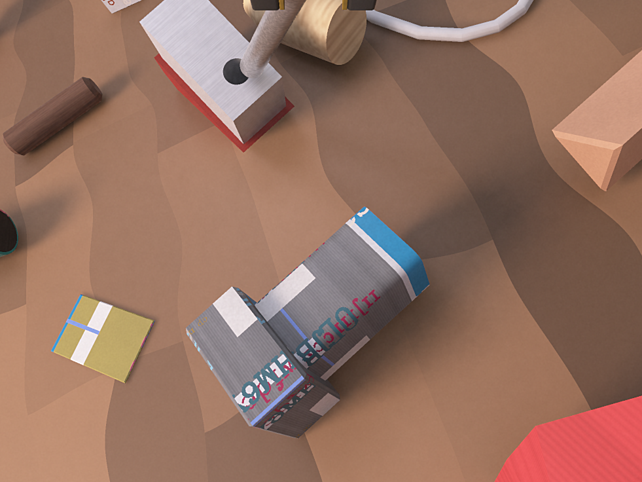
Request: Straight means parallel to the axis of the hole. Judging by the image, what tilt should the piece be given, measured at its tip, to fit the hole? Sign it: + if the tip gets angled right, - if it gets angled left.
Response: 19.3°
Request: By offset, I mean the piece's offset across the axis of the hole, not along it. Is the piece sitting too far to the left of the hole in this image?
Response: No
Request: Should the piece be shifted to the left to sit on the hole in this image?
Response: Yes
